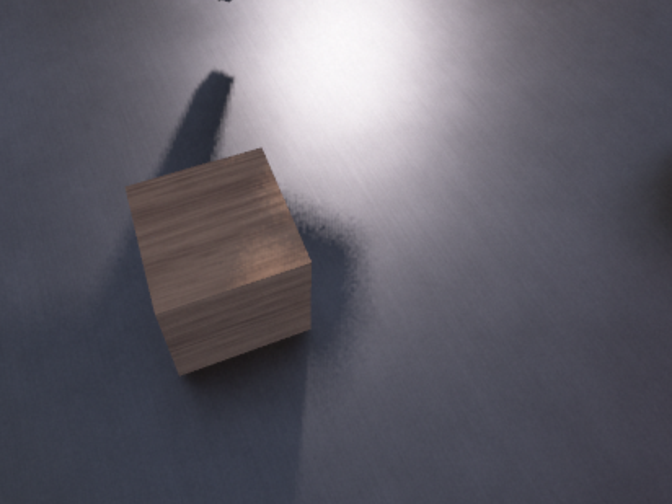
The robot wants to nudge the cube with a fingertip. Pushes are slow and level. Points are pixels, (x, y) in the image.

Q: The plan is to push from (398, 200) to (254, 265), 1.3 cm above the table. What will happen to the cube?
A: It slides along with almost no turn.
